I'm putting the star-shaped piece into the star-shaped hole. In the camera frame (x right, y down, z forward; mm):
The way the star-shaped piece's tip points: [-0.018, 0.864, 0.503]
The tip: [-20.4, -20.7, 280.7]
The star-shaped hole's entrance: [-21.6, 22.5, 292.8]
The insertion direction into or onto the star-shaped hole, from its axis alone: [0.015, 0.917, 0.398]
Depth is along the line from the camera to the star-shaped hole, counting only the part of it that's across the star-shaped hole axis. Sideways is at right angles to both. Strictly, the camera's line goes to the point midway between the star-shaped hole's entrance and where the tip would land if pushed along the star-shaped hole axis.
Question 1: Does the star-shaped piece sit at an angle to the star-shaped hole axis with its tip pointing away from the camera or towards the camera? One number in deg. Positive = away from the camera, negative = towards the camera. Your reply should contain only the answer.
7
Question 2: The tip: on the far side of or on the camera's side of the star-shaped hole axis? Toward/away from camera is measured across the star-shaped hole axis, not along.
Far side
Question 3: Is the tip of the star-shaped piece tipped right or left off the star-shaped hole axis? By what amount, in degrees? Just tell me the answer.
Left, 1°
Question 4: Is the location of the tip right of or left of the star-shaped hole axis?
Right
